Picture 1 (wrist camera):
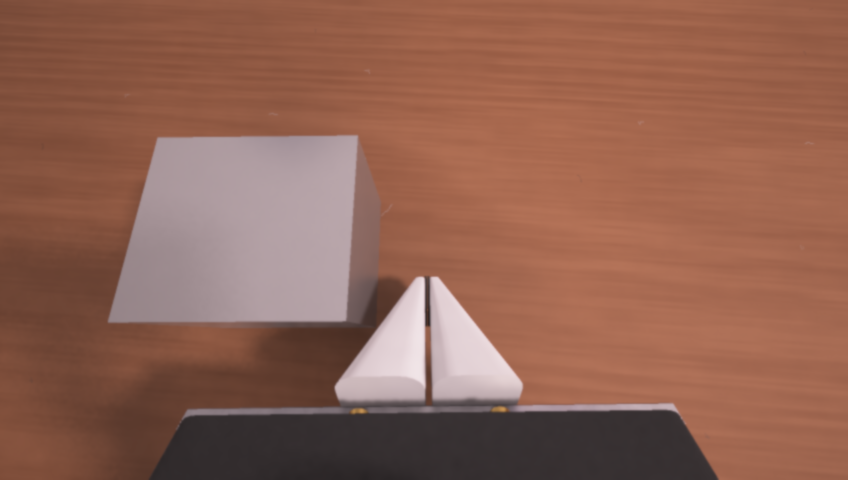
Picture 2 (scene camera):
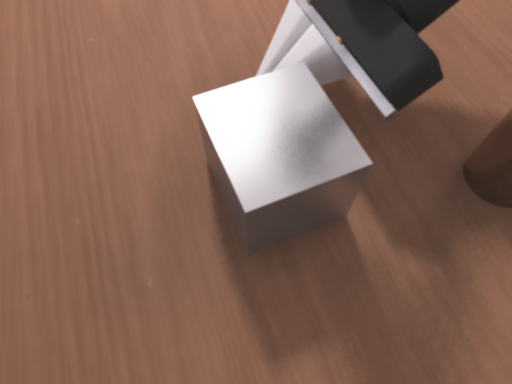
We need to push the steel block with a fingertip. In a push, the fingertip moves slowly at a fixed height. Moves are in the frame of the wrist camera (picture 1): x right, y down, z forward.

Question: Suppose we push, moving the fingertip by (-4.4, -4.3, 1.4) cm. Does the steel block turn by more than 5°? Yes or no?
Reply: Yes

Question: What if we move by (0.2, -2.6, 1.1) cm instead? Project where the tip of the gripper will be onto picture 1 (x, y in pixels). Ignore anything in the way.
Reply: (431, 220)

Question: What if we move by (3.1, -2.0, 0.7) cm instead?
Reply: (502, 235)
